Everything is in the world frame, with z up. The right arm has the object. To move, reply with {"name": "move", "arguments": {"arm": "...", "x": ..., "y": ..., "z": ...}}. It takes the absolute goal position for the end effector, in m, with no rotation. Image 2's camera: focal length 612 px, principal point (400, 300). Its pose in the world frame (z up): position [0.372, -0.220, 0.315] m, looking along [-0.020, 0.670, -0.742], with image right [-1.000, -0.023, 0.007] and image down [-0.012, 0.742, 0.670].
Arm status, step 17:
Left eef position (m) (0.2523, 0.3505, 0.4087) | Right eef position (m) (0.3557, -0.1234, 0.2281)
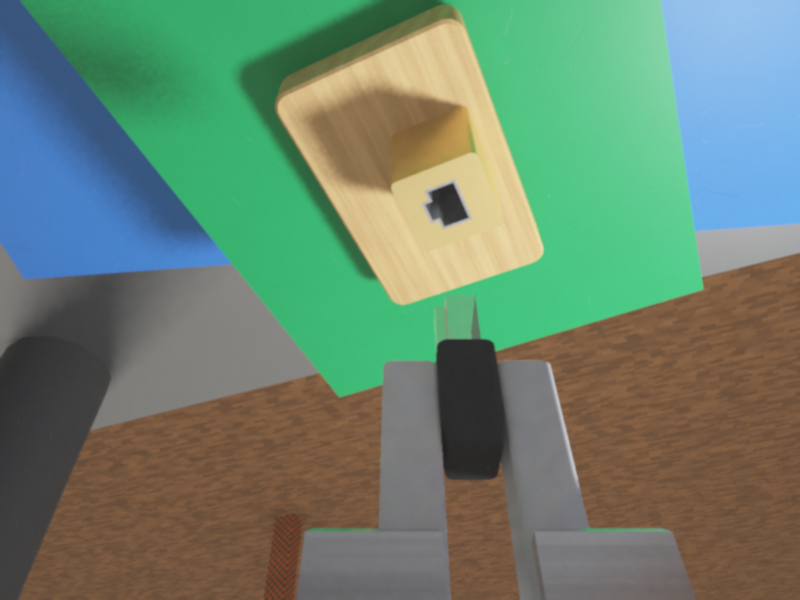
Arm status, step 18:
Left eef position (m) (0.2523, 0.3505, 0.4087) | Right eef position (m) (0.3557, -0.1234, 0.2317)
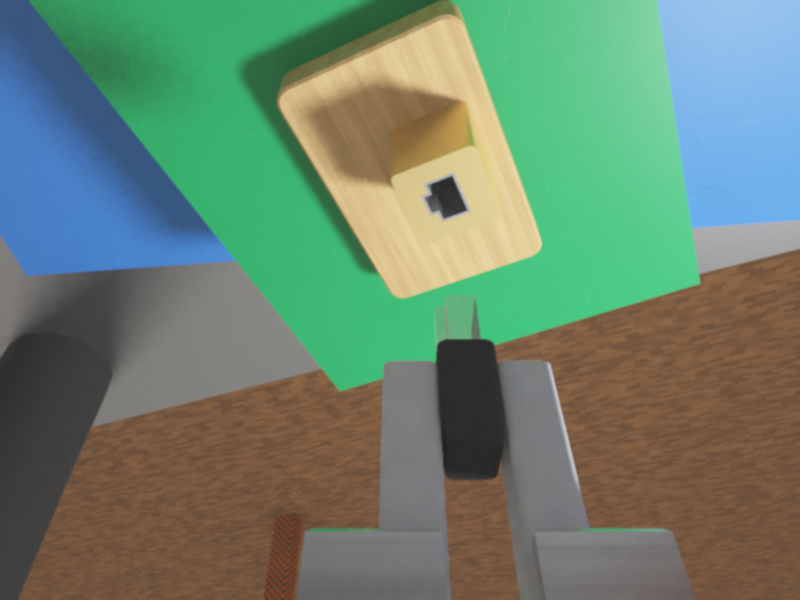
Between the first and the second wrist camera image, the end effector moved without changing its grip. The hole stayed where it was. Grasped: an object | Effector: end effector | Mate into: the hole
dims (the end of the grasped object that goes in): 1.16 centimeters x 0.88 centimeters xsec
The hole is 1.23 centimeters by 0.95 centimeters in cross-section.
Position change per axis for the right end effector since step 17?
(0.0000, 0.0000, 0.0036)
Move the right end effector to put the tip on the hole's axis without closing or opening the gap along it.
{"name": "move", "arguments": {"arm": "right", "x": 0.3556, "y": -0.1267, "z": 0.2317}}
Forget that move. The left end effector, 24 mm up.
{"name": "move", "arguments": {"arm": "left", "x": 0.2523, "y": 0.3505, "z": 0.4327}}
